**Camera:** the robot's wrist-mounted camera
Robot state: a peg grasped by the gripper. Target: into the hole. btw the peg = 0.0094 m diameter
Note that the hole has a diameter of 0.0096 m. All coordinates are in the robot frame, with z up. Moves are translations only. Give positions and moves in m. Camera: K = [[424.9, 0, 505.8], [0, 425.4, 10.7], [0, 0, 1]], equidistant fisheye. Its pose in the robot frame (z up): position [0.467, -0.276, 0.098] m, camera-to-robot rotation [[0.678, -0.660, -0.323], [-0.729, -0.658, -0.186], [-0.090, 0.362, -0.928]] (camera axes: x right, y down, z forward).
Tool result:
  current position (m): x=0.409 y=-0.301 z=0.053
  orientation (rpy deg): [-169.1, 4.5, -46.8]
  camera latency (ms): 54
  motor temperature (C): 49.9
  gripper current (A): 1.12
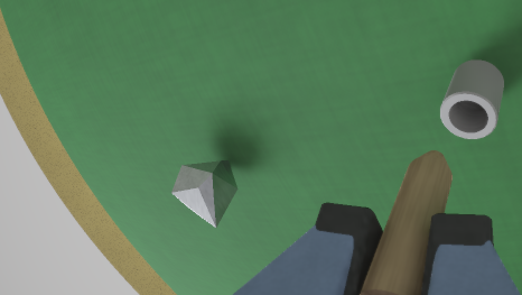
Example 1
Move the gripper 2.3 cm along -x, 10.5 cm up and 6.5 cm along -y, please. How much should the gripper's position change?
x=-0.023 y=-0.065 z=0.105
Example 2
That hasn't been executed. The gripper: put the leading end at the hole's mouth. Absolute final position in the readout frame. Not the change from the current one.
x=0.413 y=-0.304 z=0.039
